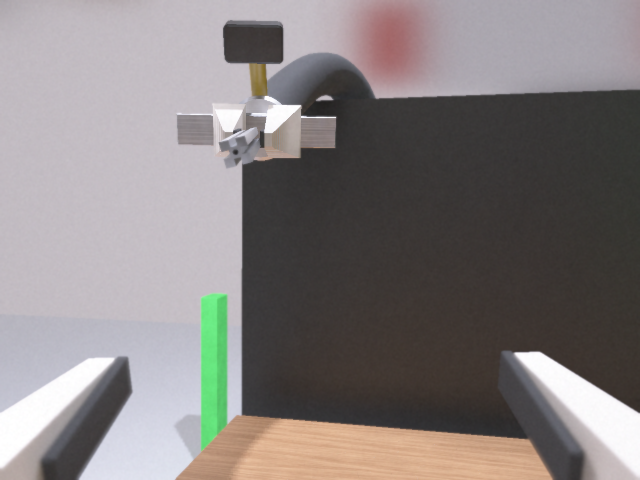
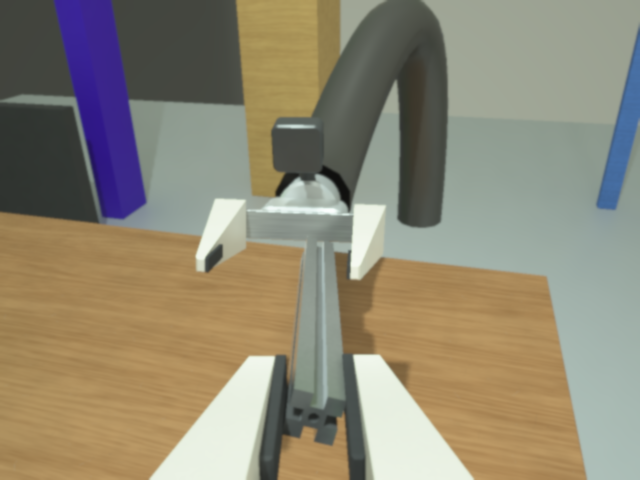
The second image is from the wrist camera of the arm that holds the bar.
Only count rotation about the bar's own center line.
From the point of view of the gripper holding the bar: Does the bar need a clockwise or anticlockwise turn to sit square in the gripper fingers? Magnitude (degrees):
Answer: Anticlockwise, 16°

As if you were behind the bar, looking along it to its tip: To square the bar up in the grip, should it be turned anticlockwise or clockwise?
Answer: Anticlockwise

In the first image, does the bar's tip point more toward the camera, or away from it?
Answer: Toward
